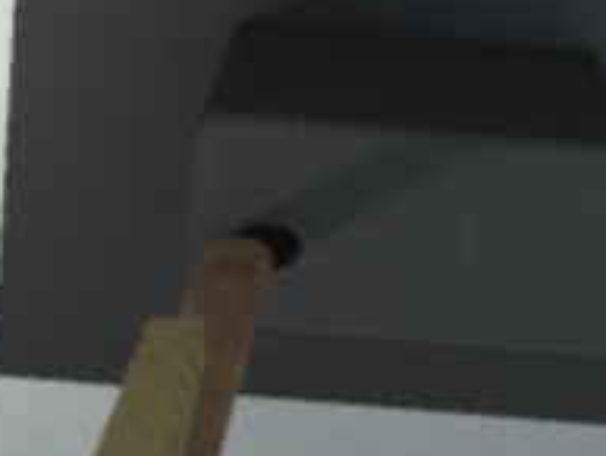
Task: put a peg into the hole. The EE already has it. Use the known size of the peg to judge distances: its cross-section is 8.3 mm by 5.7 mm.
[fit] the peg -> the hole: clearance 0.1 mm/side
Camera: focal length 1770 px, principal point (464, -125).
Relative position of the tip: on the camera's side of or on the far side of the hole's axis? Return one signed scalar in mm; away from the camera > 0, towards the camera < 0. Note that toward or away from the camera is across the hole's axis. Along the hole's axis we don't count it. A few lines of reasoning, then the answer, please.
Tip at (238, 259), hole at (266, 247)
Gap along the axis ≈ 2.3 mm
Pushed straight in, it lands at (240, 252)
Its miss has a component of 10.6 px away from the camera
Scale that way ≈ 7.57 px/mm
Offset = 10.6 / 7.57 = 1.4 mm
=> 1.4
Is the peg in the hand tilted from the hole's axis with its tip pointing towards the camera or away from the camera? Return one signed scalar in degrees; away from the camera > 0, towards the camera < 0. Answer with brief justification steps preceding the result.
If it were straight, the peg would be seen about 23° from end-on
It's seen about 15° from end-on
Its back end leans 23 - 15 = 8° towards the camera, so its tip points away from the camera
=> 8
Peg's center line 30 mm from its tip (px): (215, 328)
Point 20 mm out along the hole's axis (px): (251, 315)
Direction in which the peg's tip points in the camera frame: [-0.04, -0.03, 1.00]
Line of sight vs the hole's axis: 23°
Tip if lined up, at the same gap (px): (264, 254)
